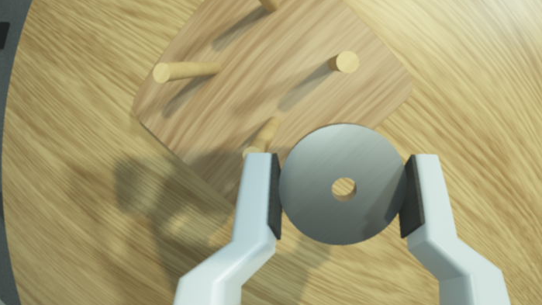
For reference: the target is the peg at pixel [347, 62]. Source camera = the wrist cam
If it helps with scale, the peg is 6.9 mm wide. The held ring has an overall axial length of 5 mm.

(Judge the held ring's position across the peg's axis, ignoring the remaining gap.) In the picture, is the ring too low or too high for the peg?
It's too low in the picture.

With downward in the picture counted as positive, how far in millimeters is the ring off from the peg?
+38 mm

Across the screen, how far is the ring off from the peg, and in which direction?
1 mm to the left

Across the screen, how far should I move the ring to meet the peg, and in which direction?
1 mm to the right

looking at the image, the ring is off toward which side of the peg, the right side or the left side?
the left side
